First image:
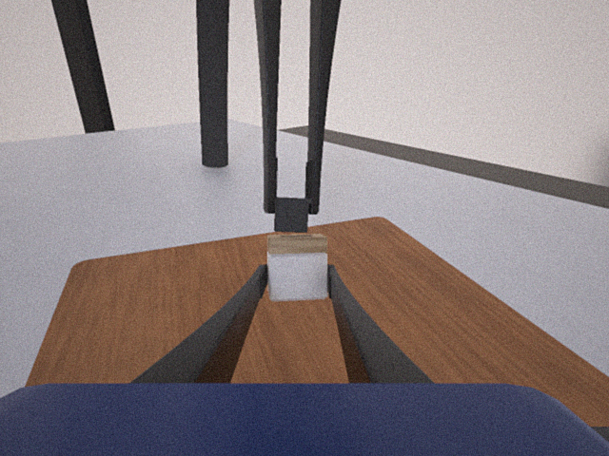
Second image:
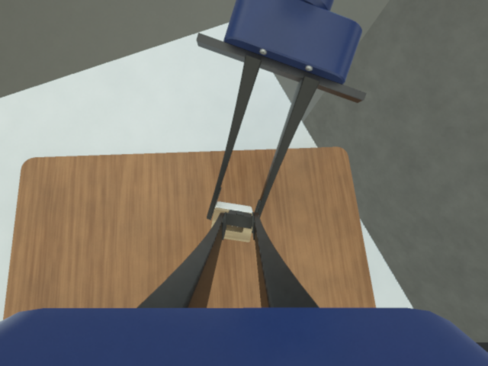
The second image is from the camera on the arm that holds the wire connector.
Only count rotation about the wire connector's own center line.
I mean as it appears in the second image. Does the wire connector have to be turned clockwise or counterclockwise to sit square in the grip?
counterclockwise
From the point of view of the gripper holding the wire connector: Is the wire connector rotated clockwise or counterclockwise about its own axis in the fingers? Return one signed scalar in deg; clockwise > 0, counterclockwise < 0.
11
